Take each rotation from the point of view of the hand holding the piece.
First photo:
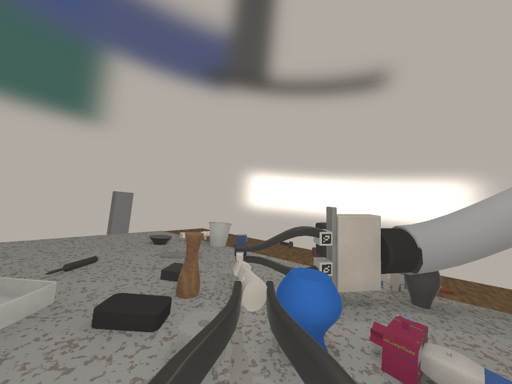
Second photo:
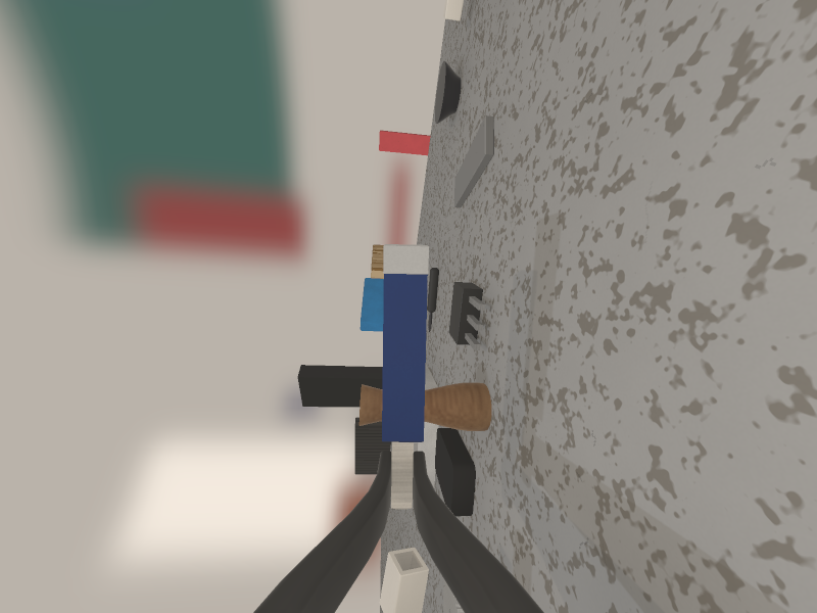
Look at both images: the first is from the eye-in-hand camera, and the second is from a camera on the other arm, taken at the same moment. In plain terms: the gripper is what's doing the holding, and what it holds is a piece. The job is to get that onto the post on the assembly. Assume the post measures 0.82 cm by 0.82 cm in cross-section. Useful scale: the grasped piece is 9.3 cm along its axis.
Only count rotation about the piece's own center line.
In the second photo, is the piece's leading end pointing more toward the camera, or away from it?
toward

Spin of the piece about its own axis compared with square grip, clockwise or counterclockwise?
clockwise
